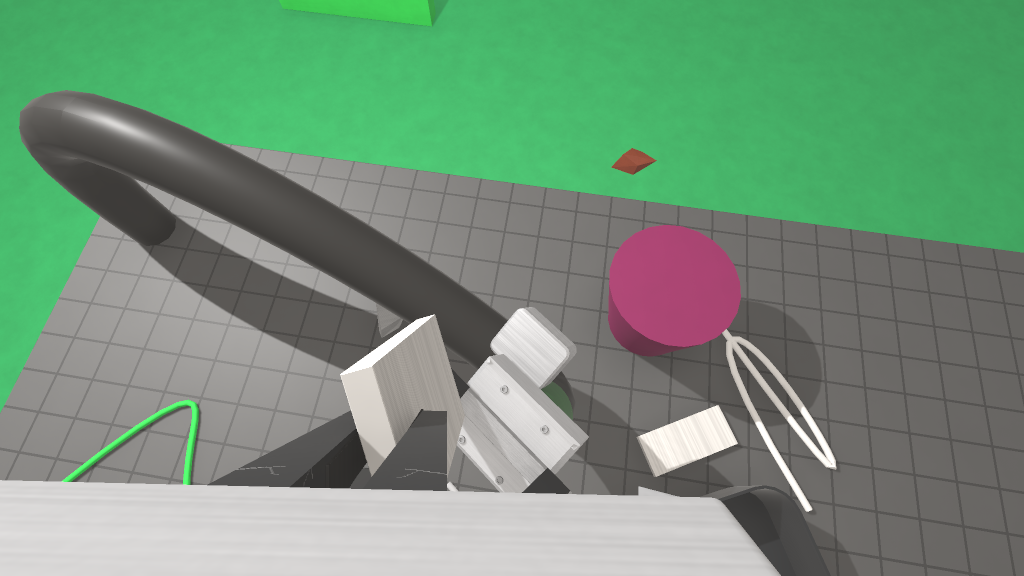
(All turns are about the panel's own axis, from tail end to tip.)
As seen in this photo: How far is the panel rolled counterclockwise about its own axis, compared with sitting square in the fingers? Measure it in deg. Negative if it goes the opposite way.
17
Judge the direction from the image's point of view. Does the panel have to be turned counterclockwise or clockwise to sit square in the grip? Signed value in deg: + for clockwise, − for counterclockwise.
17
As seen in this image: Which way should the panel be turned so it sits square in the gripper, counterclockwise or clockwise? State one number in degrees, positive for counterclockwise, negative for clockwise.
-17
